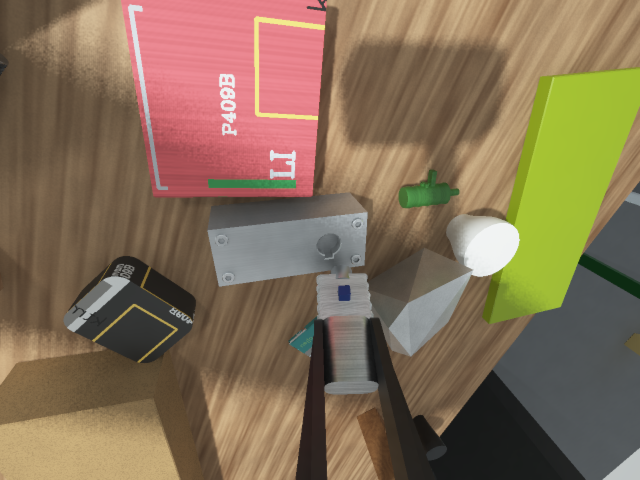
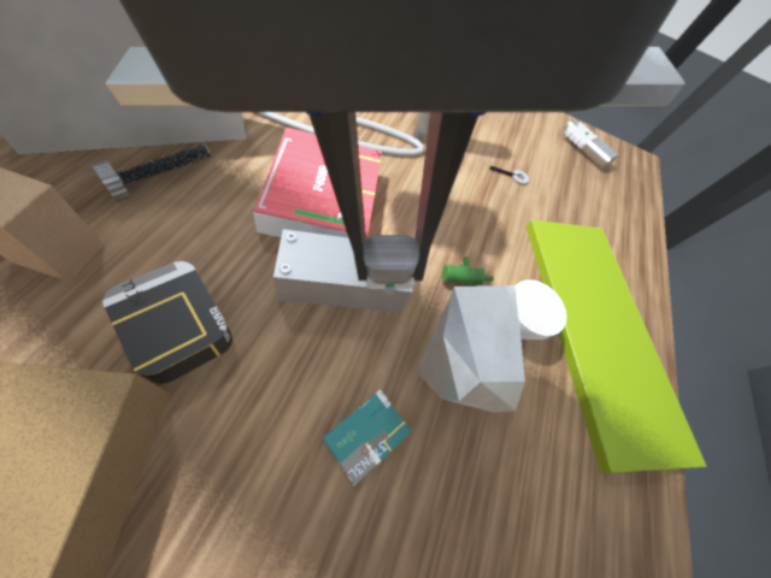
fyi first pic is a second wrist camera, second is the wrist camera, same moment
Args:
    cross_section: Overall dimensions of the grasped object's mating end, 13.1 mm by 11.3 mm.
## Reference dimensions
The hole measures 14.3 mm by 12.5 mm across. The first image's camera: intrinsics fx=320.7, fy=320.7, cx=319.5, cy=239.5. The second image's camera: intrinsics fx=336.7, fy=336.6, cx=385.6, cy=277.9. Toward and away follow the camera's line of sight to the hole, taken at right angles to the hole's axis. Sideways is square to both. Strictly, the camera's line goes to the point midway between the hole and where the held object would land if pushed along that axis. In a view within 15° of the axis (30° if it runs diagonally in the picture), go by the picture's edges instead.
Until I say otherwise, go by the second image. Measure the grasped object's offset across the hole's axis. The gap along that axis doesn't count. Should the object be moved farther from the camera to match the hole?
Yes
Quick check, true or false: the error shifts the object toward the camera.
True
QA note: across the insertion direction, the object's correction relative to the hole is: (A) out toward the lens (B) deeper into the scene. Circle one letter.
B
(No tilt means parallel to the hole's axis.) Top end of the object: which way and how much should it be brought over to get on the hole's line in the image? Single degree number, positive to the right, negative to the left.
5°
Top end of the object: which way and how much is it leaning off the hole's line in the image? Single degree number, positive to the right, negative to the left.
-5°
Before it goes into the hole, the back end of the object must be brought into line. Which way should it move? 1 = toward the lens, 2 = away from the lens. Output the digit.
2
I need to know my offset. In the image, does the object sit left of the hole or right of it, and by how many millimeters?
Right of it, 9.6 mm
